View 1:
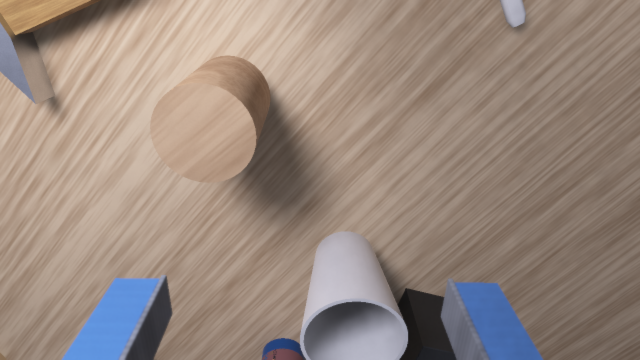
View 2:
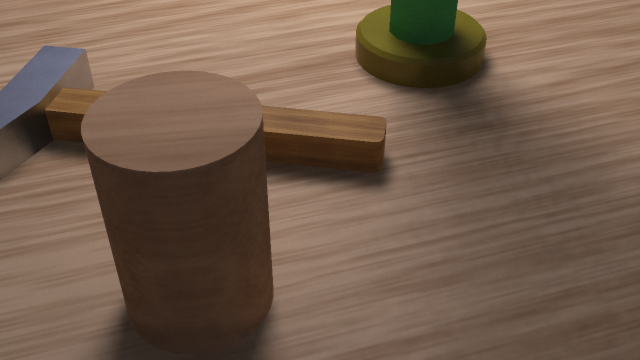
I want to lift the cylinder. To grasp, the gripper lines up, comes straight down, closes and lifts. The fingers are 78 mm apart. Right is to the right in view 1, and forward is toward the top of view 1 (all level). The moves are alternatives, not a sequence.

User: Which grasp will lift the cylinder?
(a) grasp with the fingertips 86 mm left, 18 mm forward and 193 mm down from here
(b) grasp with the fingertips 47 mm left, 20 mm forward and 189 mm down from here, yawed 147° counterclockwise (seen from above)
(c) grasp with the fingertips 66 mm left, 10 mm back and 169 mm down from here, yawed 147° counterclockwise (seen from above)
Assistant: (c)

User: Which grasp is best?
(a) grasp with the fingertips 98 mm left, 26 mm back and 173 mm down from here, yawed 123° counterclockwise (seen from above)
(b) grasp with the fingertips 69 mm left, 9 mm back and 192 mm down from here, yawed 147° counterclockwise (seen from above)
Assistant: (b)

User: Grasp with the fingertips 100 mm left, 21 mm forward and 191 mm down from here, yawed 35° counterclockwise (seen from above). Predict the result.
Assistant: The fingers miss it, and close on air.
